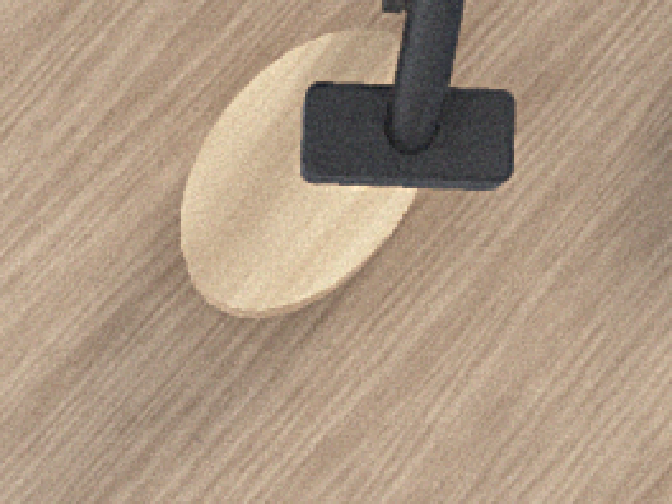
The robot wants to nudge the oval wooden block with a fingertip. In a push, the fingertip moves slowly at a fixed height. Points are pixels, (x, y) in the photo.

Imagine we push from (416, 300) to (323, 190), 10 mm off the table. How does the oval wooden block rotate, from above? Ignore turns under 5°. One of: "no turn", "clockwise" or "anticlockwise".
no turn
